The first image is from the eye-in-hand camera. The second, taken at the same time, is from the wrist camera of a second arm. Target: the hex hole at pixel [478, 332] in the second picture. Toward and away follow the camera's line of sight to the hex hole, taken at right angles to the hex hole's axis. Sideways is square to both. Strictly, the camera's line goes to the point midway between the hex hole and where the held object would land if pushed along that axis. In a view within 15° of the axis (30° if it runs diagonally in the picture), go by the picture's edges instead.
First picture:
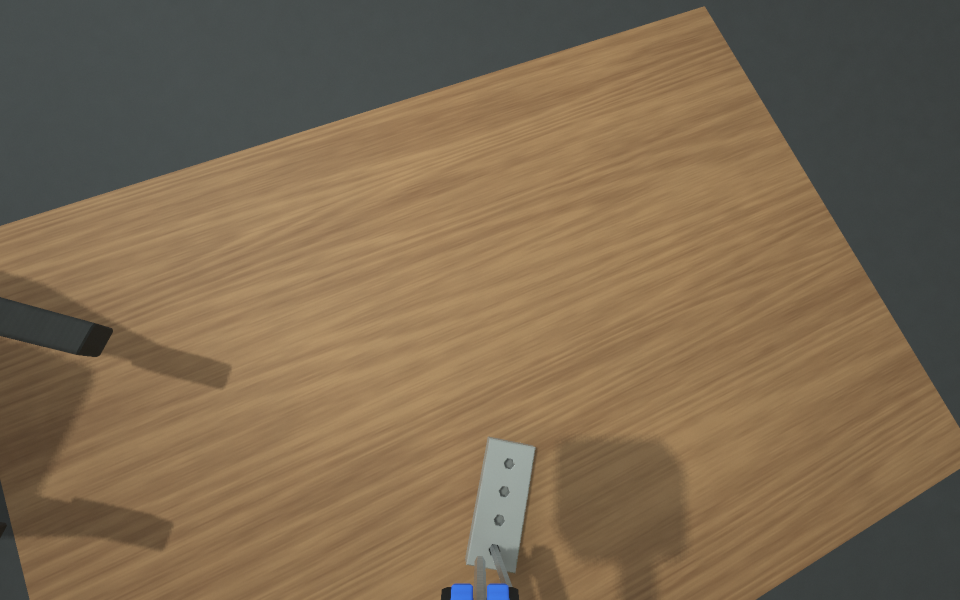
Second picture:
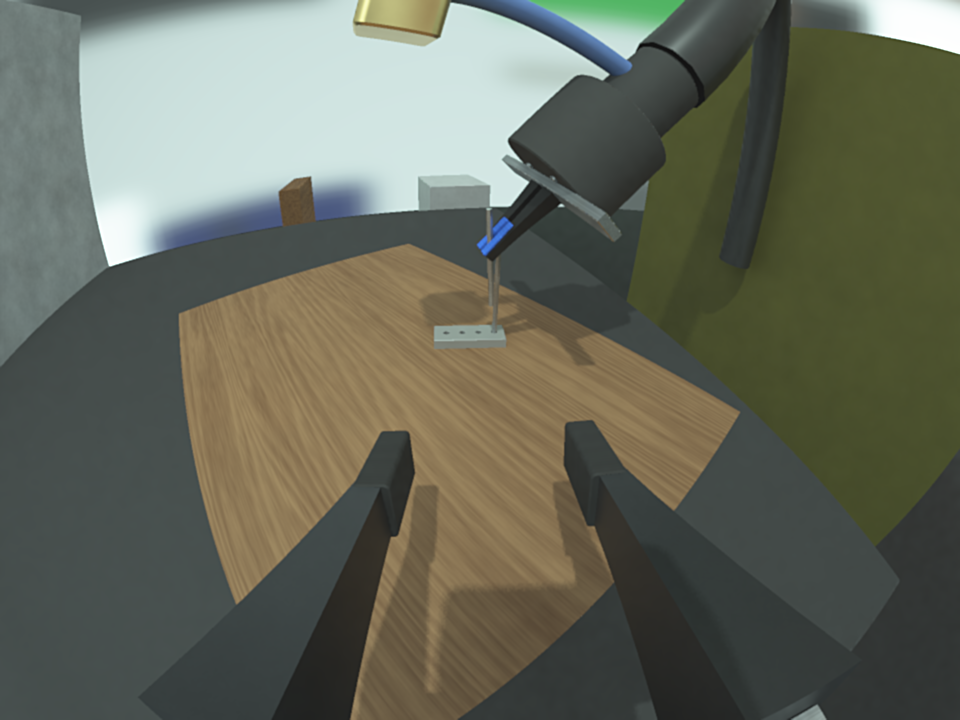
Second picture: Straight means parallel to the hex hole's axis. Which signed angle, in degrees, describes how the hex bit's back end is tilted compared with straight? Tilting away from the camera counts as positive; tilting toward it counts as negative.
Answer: -7°

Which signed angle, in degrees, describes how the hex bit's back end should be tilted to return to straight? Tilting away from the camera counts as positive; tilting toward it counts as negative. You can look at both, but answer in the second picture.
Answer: +7°

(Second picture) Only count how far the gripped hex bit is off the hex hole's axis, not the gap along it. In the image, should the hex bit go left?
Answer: Yes

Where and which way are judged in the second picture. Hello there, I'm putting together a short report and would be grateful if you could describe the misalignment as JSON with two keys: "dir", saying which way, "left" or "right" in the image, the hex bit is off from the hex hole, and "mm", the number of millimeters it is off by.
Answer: {"dir": "right", "mm": 8.2}

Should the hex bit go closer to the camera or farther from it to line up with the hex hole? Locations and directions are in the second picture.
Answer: Farther

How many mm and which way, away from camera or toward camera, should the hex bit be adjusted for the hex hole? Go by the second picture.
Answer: 8.9 mm away from the camera.

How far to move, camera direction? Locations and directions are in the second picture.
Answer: 8.9 mm away from the camera.

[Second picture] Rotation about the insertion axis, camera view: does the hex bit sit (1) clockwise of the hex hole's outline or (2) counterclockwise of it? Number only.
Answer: 2

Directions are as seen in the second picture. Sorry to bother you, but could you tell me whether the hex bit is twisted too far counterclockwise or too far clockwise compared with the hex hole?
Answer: Counterclockwise

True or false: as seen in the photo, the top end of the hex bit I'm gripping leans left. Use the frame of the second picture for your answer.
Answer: True

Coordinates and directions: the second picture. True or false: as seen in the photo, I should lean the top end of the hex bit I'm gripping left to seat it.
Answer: False

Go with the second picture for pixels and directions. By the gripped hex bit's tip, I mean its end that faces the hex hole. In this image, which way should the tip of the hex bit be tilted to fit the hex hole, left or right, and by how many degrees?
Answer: Left, 3 degrees
